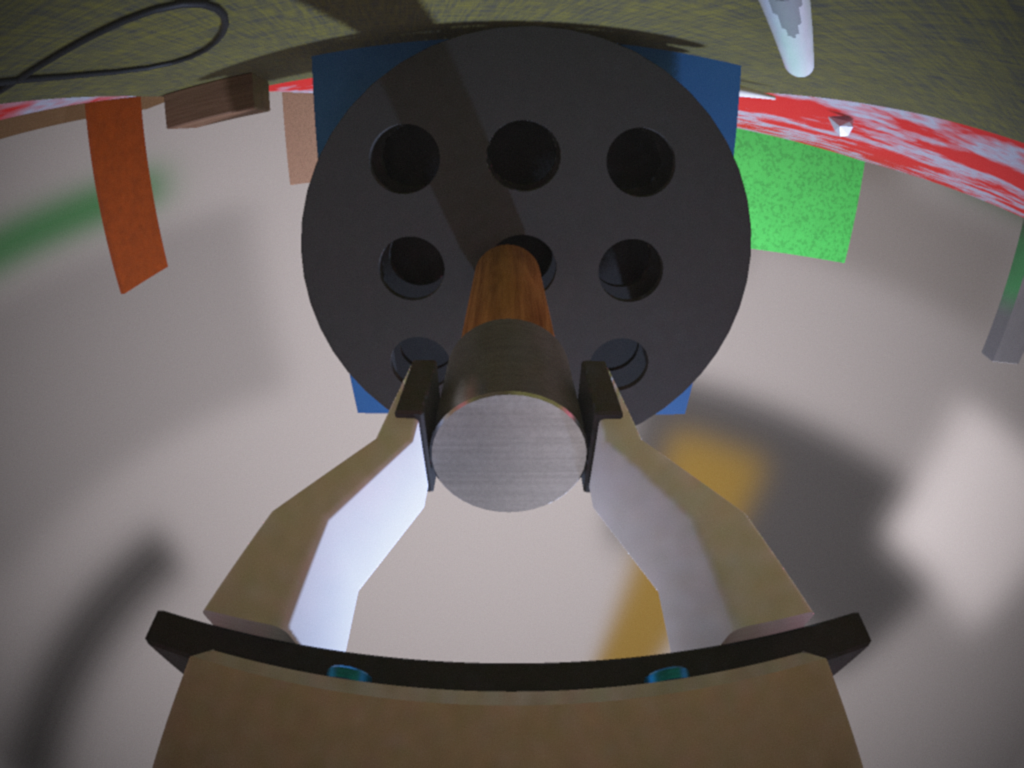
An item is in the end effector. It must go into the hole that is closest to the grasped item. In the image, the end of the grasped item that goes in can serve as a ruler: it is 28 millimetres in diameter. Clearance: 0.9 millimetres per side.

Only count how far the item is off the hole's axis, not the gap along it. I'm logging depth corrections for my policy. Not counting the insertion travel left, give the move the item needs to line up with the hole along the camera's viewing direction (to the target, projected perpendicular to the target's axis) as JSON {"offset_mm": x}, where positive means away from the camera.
{"offset_mm": -2.8}

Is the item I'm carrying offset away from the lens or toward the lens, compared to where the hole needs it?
It's offset away from the lens.

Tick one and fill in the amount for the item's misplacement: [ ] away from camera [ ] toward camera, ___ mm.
Away from camera, 2.8 mm

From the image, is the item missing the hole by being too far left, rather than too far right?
Yes

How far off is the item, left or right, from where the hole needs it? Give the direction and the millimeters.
6.3 mm left
